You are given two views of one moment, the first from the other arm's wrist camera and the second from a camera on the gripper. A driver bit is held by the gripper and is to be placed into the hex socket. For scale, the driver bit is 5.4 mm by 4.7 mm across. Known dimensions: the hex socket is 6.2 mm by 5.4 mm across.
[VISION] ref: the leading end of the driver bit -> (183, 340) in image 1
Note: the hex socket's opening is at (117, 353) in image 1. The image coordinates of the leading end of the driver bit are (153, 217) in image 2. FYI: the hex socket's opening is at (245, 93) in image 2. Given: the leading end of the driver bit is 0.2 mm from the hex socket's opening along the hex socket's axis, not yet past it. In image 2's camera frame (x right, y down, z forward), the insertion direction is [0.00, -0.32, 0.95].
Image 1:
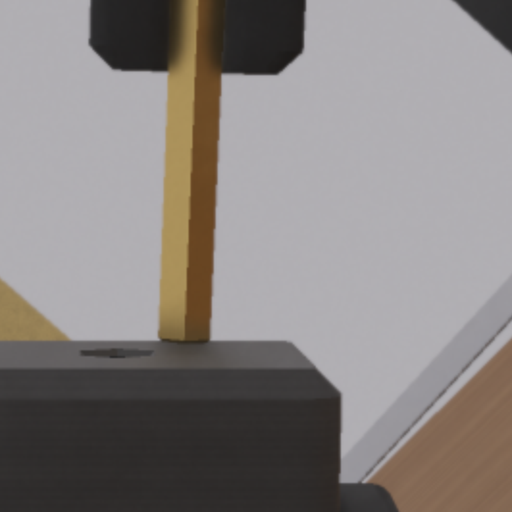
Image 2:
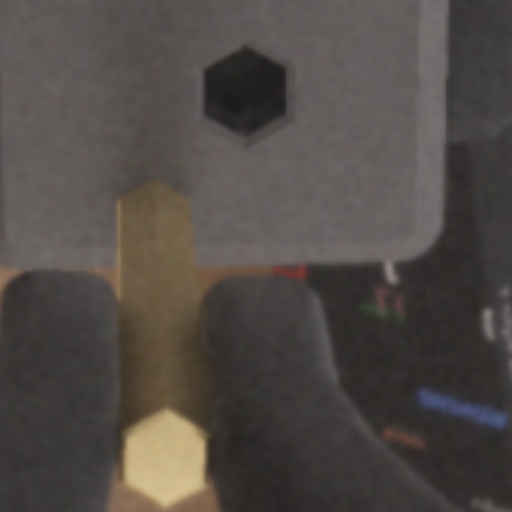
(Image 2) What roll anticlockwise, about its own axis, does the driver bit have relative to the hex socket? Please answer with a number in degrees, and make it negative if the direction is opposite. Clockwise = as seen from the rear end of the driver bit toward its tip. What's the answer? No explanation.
-2
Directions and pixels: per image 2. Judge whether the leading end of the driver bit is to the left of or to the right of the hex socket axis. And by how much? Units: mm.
left, 7.6 mm
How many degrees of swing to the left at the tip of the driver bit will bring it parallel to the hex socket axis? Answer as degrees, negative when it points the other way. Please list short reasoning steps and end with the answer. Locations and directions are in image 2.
Tip at (153, 217)
30 mm back along its center line: (160, 361)
If it were straight, that would be at (176, 370)
The difference has a component of 14.2 px to the left
At about 17.74 px/mm, that's 14.2 / 17.74 = 0.8 mm
Its rear end leans asin(0.8 / 30) = 2° that way, so its tip points to the right
So: 2
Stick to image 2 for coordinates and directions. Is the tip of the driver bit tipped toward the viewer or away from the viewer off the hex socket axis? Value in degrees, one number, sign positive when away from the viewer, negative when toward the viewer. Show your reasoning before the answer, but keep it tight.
If it were straight, the driver bit would be seen about 17° from end-on
It's seen about 16° from end-on
Its rear end leans 17 - 16 = 1° toward the viewer, so its tip points away from the viewer
So: 1
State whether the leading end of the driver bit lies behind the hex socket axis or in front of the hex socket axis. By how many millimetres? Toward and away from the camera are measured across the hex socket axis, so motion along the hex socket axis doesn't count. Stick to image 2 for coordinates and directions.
behind, 6.8 mm
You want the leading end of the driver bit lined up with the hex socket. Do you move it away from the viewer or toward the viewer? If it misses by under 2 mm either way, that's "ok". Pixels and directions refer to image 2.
toward
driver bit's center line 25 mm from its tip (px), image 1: (195, 56)
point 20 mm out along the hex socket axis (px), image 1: (117, 116)
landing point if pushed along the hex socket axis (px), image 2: (153, 216)
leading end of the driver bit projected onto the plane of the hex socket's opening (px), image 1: (183, 343)
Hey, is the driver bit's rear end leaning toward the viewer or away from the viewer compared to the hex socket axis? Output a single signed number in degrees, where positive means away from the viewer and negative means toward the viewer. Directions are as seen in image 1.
-1
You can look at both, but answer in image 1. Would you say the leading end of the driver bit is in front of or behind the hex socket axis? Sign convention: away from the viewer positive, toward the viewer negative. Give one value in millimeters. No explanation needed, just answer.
8.4
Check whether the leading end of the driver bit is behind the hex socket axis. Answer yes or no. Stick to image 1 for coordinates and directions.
yes
